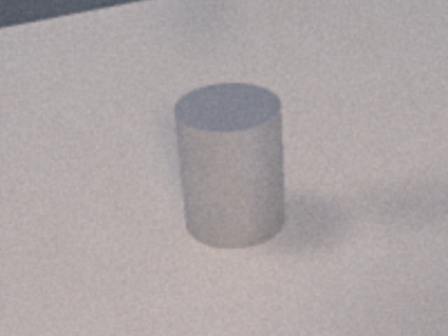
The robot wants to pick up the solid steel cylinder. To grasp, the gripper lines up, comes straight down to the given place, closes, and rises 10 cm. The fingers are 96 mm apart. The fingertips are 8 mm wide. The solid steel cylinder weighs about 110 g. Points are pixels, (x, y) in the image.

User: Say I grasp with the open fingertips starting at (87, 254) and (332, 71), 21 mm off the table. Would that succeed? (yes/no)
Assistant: yes
